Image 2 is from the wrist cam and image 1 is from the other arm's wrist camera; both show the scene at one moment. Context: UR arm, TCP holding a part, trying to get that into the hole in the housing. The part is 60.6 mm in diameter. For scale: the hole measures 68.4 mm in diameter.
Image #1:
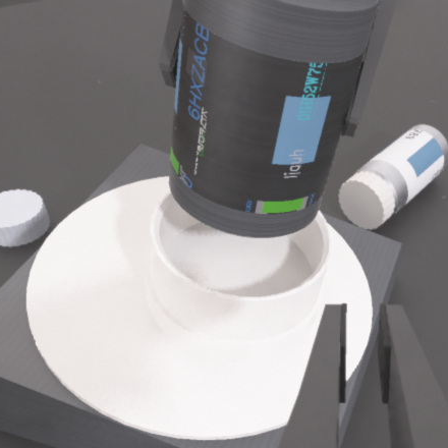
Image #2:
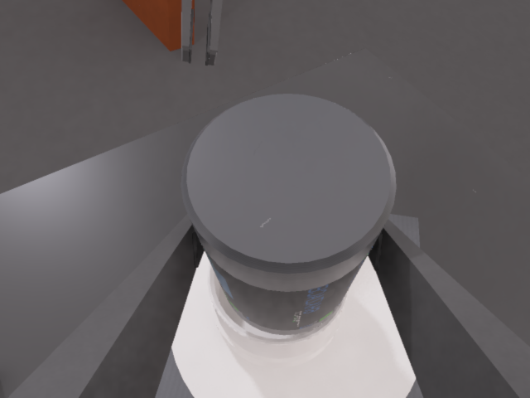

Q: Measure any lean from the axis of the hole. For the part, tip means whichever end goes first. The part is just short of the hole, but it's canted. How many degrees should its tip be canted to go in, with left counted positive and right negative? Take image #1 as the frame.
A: -2°
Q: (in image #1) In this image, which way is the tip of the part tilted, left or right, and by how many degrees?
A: Left, 2 degrees
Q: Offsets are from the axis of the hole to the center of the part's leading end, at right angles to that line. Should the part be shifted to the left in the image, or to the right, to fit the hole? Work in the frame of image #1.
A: It should be shifted to the right.
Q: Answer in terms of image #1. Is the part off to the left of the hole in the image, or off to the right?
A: It's off to the left.
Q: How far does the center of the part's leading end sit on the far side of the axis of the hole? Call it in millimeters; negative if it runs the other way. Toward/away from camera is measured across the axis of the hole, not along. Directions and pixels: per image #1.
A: 6.6
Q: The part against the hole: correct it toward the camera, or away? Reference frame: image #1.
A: toward the camera
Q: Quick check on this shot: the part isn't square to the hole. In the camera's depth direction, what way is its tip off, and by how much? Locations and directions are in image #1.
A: Toward the camera, 6°
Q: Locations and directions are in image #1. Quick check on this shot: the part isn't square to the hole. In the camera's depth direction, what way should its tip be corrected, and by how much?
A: Away from the camera, 6°
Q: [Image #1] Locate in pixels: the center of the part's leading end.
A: (245, 193)
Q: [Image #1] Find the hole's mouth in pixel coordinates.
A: (244, 230)
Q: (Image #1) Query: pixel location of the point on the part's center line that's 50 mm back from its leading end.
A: (267, 76)
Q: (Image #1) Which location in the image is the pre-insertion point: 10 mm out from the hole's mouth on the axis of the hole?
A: (247, 212)
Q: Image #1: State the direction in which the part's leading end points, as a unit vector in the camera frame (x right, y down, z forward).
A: [-0.25, 0.70, 0.67]
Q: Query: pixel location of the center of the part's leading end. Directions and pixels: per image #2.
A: (284, 270)
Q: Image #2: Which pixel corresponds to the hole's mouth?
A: (278, 271)
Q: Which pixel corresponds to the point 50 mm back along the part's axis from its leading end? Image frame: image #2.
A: (285, 225)
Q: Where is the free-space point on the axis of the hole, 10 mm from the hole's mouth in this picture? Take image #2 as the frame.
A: (278, 262)
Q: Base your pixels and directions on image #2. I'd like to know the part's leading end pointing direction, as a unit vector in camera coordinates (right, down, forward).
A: [0.02, 0.49, 0.87]
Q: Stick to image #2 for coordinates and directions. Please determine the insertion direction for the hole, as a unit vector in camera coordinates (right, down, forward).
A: [0.00, 0.58, 0.82]
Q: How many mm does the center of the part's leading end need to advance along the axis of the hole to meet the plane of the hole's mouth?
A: 14.2 mm
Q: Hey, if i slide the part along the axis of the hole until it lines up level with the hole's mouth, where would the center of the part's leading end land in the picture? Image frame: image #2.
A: (283, 282)
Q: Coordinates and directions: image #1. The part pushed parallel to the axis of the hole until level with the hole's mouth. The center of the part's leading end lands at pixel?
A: (242, 218)
